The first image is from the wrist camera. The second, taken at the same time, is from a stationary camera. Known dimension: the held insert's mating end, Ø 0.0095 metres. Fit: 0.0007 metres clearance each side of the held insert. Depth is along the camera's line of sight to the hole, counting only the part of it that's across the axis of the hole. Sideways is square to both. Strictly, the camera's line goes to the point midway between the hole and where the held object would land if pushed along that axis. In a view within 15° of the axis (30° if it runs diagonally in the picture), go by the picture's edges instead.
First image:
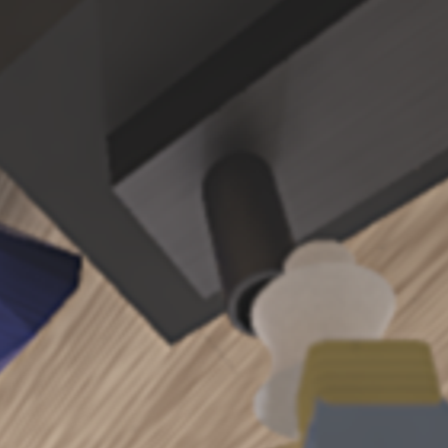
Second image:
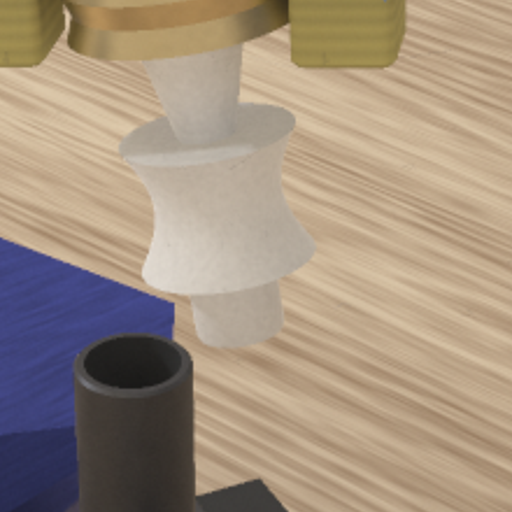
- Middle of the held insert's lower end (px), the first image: (319, 265)
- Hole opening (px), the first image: (268, 306)
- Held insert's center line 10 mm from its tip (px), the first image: (323, 324)
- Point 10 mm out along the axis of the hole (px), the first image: (280, 350)
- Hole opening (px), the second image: (133, 362)
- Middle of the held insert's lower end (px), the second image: (241, 330)
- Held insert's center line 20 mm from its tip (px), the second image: (210, 155)
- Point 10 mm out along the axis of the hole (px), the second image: (130, 284)
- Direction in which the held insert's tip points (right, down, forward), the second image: [0.16, 0.91, 0.38]
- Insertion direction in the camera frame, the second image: [0.00, 0.85, 0.53]
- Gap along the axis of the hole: 7.9 mm
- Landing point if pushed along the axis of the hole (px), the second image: (241, 392)
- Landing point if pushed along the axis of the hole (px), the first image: (307, 231)
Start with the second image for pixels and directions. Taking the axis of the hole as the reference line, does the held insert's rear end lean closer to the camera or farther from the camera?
Farther
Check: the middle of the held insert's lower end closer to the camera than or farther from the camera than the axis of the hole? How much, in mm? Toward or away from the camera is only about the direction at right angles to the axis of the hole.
6.5 mm closer
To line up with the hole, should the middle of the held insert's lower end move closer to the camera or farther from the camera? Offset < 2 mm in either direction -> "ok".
Farther
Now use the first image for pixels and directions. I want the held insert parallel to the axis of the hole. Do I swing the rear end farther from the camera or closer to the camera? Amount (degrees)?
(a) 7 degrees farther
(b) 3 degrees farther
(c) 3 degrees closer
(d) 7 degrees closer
d
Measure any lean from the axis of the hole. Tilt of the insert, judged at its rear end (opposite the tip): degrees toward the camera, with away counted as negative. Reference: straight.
-7°
